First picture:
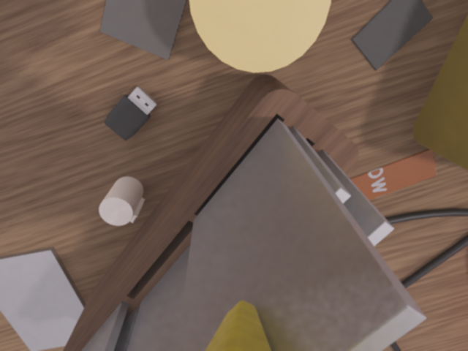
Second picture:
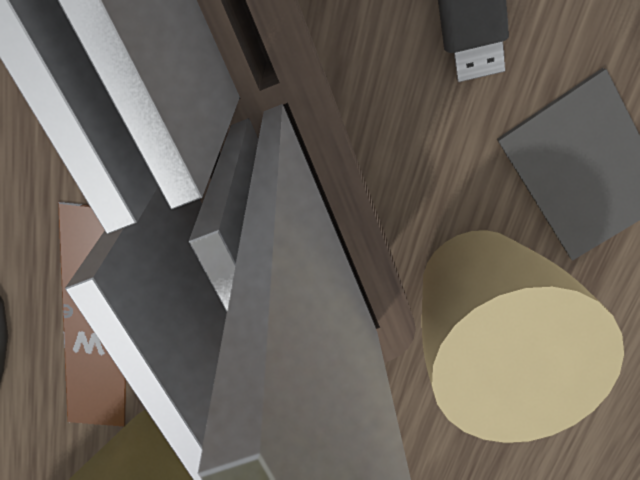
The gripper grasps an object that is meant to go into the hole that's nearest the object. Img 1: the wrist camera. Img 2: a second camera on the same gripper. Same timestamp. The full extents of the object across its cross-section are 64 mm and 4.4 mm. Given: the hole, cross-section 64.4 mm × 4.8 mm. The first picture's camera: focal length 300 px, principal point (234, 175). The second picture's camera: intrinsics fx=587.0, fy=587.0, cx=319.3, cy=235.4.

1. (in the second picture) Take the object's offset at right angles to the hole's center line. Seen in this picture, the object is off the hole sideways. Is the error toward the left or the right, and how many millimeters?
Toward the left, 1 mm
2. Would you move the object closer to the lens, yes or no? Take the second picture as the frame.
No
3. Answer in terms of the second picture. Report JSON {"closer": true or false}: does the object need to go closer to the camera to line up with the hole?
{"closer": false}
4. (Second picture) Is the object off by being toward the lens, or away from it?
Toward the lens, 1 mm.
